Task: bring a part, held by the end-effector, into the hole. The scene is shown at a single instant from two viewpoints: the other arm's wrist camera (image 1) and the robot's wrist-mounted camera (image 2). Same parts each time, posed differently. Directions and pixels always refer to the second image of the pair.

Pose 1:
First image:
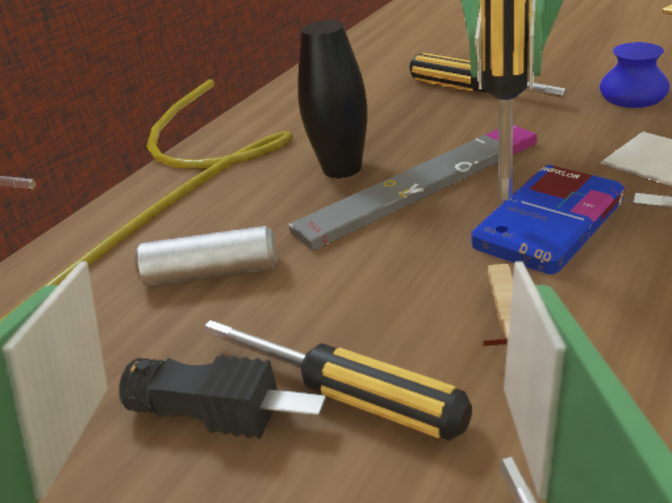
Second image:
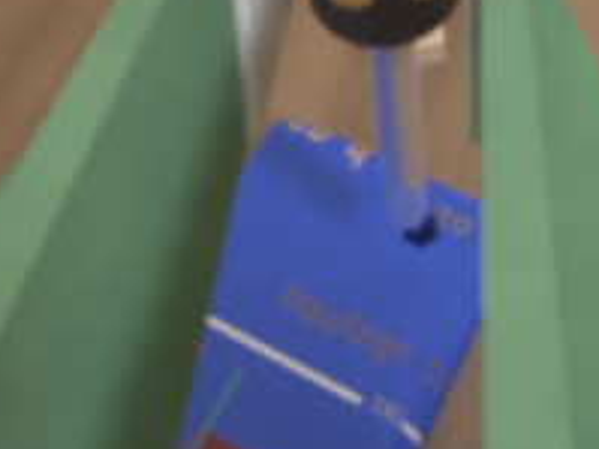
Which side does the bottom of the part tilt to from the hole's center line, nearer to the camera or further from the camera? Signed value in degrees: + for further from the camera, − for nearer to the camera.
0

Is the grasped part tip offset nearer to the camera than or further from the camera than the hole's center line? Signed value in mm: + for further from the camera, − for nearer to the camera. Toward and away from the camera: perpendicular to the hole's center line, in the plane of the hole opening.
-4

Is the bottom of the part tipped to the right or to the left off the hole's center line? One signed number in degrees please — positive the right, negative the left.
0

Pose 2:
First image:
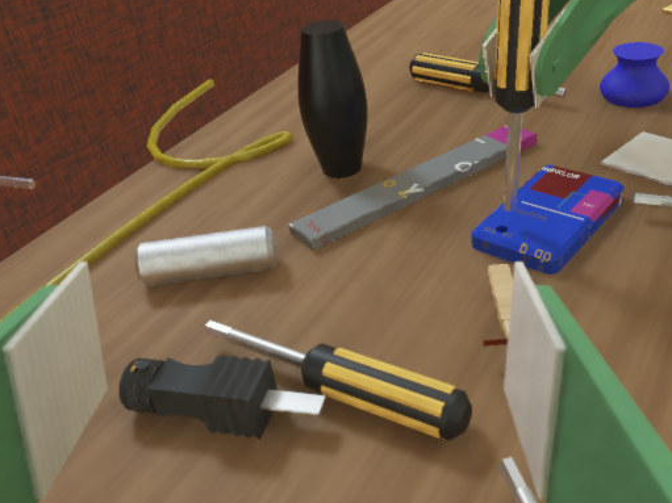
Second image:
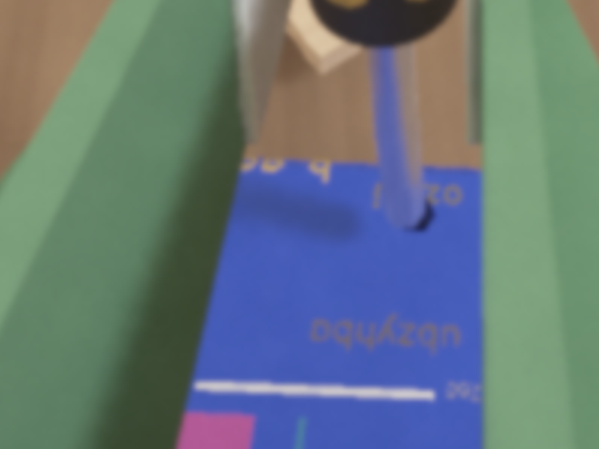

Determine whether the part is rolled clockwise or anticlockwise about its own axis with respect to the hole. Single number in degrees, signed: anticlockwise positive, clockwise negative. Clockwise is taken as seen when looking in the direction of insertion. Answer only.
1

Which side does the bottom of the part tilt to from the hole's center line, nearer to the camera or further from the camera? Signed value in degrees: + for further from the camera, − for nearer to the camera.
0

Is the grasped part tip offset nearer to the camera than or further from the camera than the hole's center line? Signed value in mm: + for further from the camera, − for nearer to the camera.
-4

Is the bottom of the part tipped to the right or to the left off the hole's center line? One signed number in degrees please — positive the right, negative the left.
3

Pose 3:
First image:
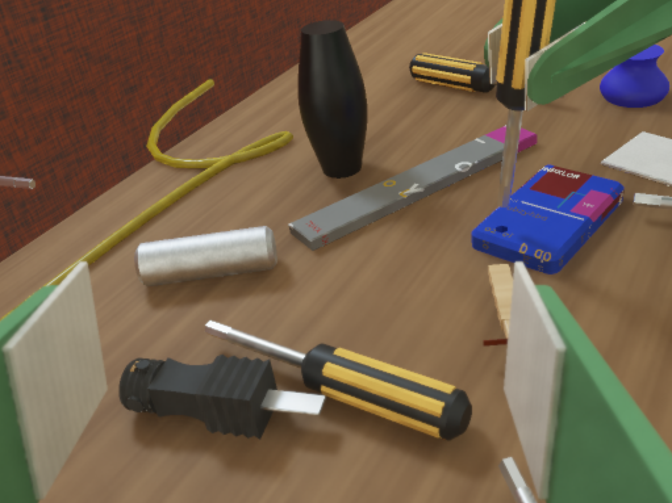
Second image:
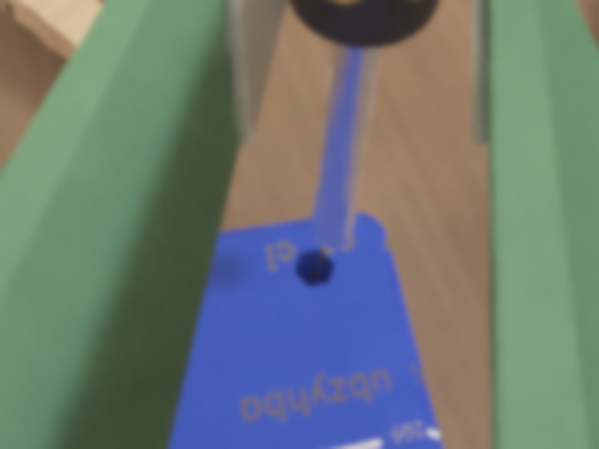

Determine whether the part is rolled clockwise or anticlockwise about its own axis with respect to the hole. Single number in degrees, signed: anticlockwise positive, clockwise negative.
-14

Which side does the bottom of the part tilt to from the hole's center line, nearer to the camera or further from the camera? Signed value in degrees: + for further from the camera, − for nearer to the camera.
3

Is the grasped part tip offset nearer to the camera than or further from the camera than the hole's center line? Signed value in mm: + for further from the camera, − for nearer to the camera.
-1

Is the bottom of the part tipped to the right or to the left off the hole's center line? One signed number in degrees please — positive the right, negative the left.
6

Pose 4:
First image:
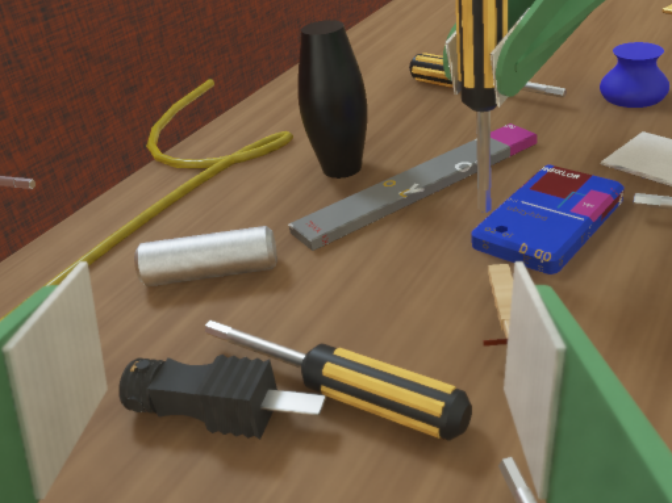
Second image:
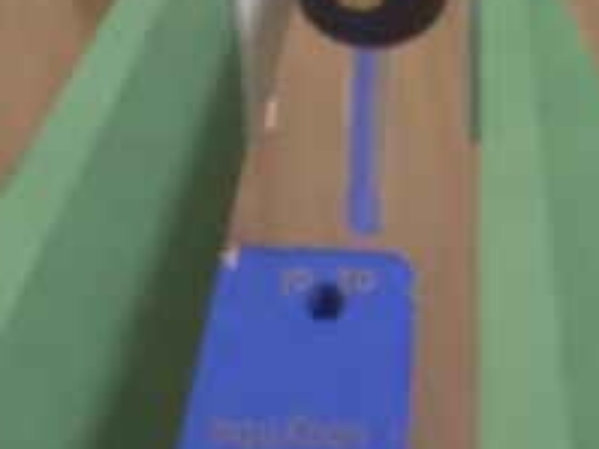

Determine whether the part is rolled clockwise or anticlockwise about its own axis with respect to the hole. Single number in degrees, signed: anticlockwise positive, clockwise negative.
15

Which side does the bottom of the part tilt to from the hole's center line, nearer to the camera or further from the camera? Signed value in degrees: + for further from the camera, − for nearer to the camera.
0

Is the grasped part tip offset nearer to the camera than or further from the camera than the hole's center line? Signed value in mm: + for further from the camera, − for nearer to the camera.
5

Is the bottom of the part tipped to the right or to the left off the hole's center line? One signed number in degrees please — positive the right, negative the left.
0

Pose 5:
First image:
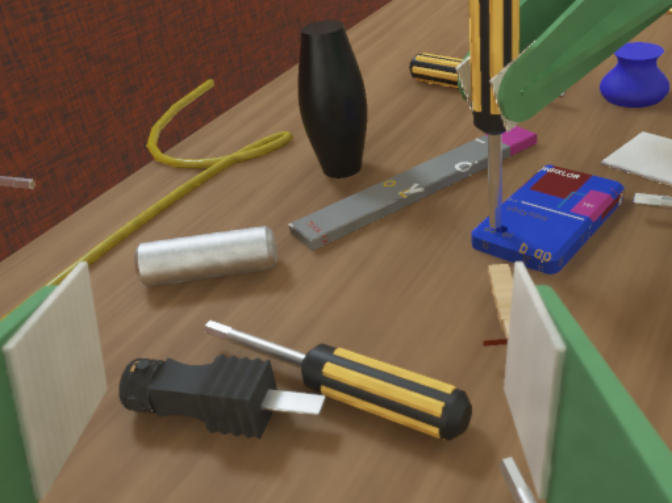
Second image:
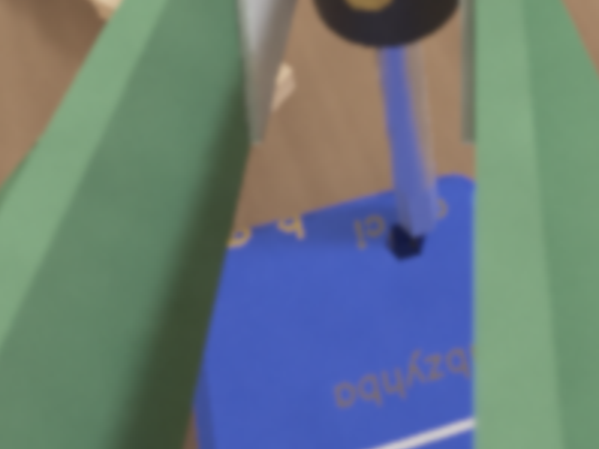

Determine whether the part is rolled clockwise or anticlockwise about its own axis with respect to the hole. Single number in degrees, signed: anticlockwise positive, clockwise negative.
-1

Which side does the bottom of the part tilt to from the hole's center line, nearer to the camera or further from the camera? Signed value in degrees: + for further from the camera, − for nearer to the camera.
-2

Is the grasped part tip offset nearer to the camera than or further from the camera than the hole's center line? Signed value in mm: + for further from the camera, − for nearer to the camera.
2

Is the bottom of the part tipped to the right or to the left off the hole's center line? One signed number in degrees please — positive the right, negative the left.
2
